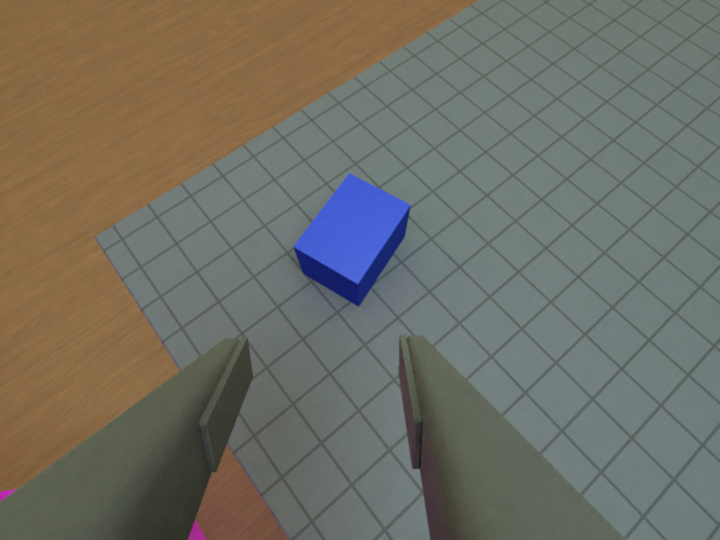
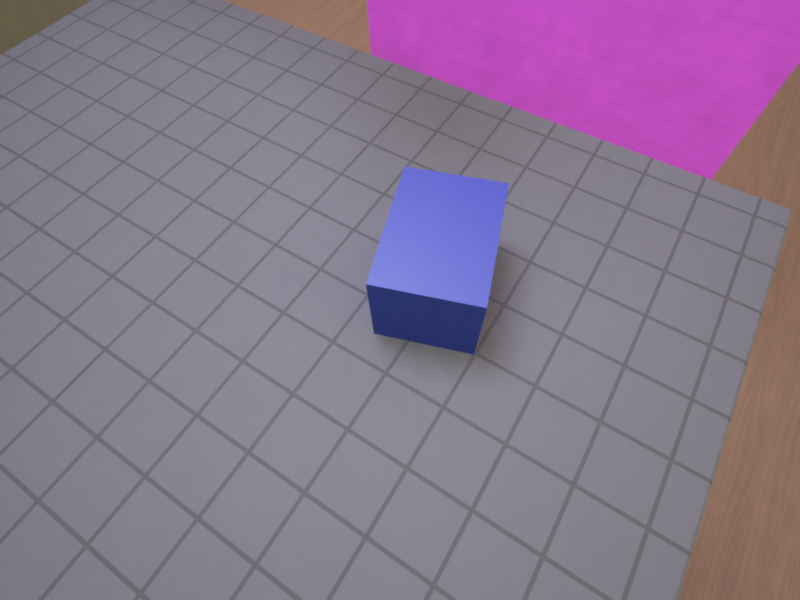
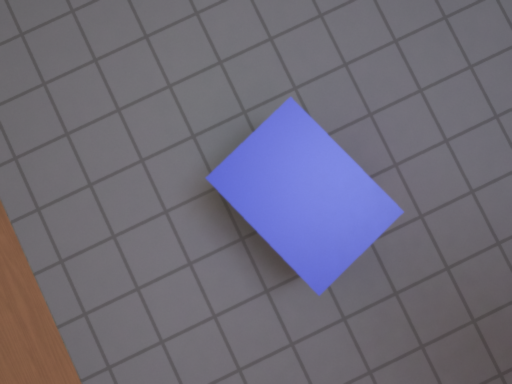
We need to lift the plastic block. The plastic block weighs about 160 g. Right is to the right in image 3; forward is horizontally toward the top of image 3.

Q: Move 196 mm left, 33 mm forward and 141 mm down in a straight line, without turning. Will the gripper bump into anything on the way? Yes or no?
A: No
